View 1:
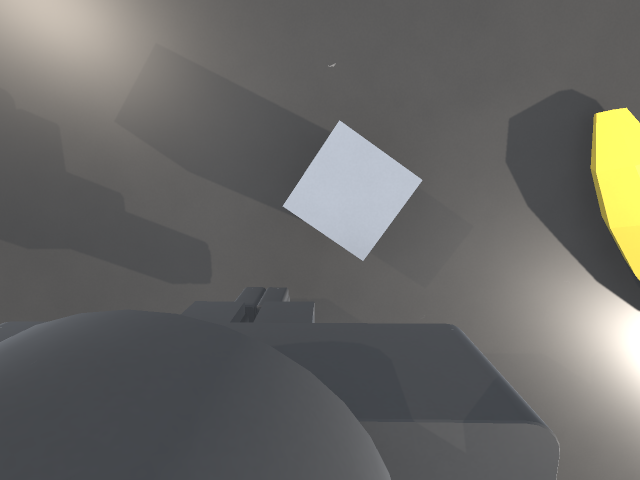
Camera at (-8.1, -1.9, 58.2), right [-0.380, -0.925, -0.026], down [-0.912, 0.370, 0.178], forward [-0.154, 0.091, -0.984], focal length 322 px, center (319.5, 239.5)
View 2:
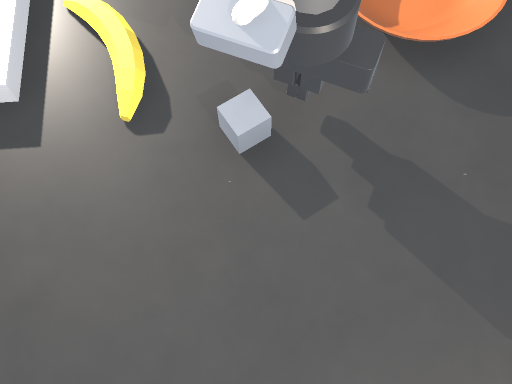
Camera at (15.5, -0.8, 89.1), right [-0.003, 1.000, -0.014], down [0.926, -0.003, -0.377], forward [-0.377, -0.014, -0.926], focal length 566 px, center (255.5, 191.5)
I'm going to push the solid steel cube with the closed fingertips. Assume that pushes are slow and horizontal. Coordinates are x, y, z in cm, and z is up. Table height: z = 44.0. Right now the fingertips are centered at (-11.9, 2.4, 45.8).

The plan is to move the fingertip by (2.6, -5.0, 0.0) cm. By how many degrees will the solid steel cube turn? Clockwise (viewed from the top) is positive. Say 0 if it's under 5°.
-35

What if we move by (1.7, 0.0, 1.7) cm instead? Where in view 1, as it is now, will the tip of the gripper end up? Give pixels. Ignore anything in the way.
(238, 284)

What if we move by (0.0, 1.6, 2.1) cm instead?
(214, 348)
